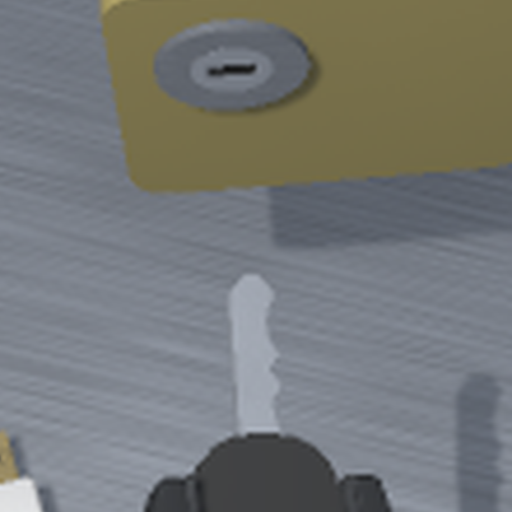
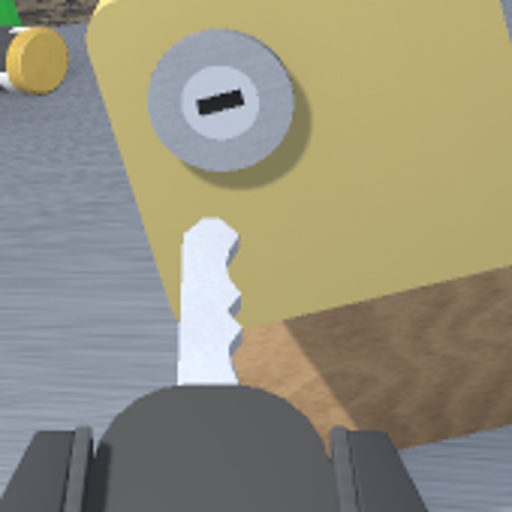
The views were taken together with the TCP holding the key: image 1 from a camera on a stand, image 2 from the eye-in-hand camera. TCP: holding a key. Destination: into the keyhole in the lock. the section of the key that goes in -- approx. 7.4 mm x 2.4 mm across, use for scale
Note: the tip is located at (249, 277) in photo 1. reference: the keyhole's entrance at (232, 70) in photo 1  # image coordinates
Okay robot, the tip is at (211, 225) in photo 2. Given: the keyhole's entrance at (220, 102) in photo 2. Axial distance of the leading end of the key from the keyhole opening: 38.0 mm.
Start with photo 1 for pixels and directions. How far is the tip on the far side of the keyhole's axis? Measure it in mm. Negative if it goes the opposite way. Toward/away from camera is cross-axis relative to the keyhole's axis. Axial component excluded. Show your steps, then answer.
Photo 1: tip at (249, 277), keyhole at (232, 70)
Photo 2: tip at (211, 225), keyhole at (220, 102)
Let g be the gap along the axis, d the offset away from photo 1's camera, and s the offset to the right in photo 1
s ≈ 0.0 mm
In photo 1 it looks 32.7 mm out along the axis: 0.86 g + 0.51 d = 32.7
In photo 2 it looks 15.9 mm out along the axis: 0.41 g + 0.86 d - 0.3 s = 15.9
Solving: g = 37.7 mm, d = 0.5 mm
=> +0.5
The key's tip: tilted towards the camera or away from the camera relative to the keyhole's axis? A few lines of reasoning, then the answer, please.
If it were straight, the key would be seen about 63° from end-on
It's seen about 73° from end-on
Its tail end leans 73 - 63 = 10° away from the camera, so its tip points towards the camera
=> Towards
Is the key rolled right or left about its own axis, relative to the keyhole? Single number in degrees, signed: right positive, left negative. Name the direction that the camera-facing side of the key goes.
+17
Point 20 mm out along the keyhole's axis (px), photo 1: (240, 177)
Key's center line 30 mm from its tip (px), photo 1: (262, 460)
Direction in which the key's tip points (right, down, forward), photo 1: [-0.09, -0.97, 0.22]
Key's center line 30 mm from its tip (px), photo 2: (211, 428)
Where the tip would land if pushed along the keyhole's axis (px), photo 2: (220, 104)
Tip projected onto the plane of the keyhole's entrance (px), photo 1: (232, 71)
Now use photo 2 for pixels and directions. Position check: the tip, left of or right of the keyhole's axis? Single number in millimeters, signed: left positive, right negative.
-0.1
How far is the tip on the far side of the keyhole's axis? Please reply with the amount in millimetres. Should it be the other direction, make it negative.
+0.2
